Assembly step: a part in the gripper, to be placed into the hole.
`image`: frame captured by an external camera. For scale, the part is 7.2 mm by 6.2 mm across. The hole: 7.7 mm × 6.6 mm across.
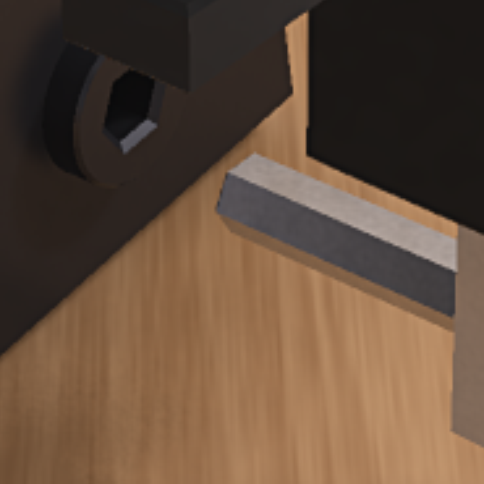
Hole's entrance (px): [135, 104]
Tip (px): [238, 190]
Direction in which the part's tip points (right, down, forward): [-0.77, -0.28, 0.58]
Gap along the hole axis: 15.4 mm
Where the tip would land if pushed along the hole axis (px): [102, 132]
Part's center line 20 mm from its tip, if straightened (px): [429, 272]
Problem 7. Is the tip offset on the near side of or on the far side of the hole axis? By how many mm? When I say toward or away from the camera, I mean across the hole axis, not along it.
Near side, 3.0 mm
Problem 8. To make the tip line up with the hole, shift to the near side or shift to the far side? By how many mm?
Far side, 3.0 mm
